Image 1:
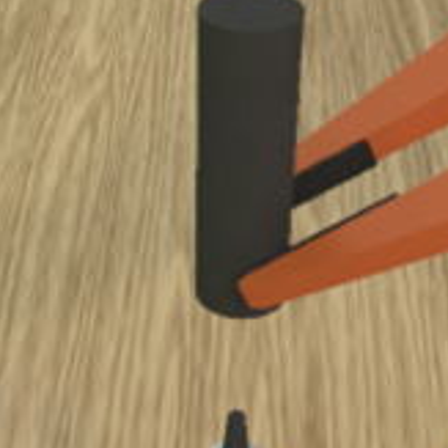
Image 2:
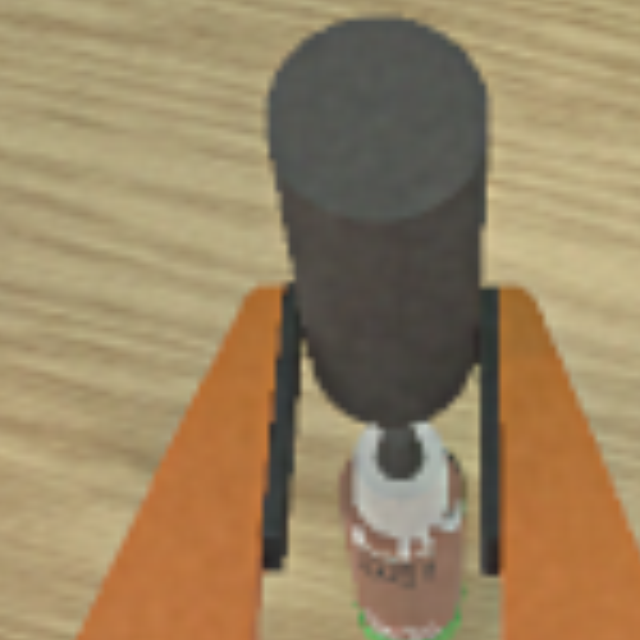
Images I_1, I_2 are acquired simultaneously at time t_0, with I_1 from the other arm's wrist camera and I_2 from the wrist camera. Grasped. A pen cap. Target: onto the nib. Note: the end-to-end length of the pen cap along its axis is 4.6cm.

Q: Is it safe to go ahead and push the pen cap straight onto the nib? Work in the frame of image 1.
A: Yes. It's lined up and straight, so push it straight on.
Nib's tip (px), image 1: (236, 415)
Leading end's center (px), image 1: (240, 293)
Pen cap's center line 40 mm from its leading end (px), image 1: (249, 49)
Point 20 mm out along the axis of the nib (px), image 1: (240, 319)
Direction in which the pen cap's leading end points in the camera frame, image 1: [-0.03, 0.73, 0.68]
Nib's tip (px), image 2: (398, 431)
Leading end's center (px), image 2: (392, 348)
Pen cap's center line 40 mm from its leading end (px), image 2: (380, 153)
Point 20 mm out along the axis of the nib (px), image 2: (394, 367)
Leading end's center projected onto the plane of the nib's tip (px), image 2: (398, 431)
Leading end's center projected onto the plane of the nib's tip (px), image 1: (236, 415)
